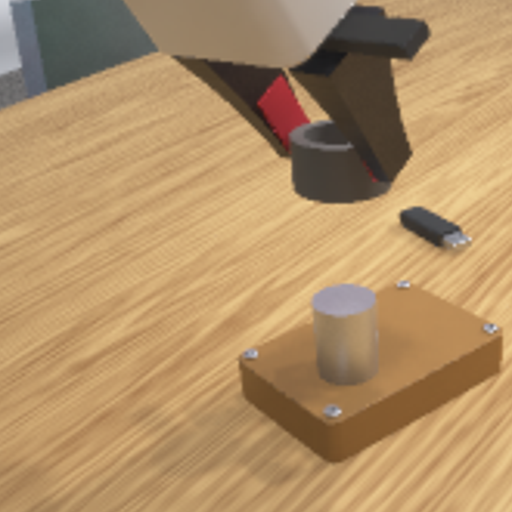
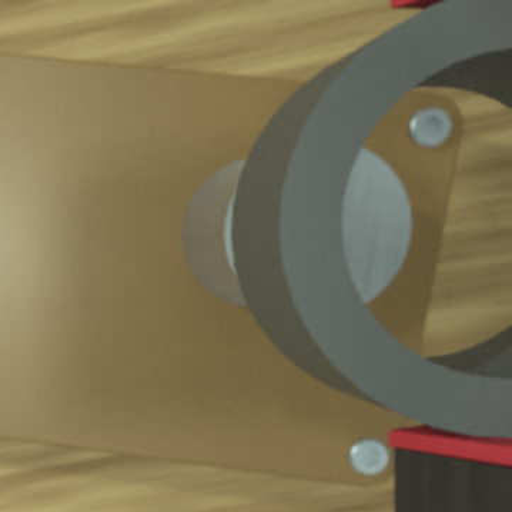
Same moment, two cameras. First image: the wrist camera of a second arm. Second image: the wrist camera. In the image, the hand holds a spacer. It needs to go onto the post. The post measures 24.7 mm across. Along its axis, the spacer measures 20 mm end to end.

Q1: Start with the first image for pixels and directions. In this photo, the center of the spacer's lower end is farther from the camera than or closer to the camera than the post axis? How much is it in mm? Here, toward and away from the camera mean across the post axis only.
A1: Farther, 3 mm

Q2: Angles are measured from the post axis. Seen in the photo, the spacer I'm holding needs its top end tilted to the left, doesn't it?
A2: Yes
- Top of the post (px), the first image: [343, 299]
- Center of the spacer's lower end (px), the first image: [342, 185]
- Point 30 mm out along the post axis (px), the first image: [338, 227]
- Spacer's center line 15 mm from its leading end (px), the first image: [340, 146]
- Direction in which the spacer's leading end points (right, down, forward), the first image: [0.07, 0.87, 0.48]
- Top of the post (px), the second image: [316, 229]
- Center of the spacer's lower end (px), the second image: [422, 224]
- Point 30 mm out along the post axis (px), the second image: [401, 225]
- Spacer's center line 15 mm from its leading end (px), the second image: [489, 217]
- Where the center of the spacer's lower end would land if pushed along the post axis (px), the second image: [288, 231]
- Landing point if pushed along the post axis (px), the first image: [350, 295]

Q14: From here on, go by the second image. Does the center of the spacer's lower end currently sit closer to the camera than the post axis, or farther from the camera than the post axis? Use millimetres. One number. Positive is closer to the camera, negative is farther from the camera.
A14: 4

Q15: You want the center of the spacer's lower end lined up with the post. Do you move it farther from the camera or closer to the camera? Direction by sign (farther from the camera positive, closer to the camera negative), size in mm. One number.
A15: 4
